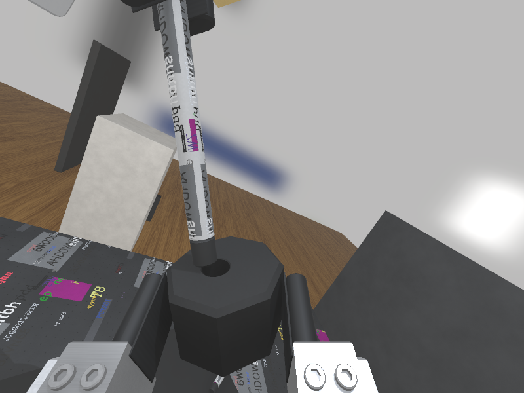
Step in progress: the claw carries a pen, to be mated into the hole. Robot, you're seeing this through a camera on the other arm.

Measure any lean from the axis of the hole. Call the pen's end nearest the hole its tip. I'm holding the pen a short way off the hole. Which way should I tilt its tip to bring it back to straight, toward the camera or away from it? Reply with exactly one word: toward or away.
away
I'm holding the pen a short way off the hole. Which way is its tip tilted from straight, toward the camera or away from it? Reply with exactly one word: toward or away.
toward
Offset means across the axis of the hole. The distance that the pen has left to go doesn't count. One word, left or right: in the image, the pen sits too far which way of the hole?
left
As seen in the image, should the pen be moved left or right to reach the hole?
Right
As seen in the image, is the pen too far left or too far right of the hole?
Too far left
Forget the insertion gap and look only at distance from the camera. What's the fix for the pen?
Move it toward the camera.
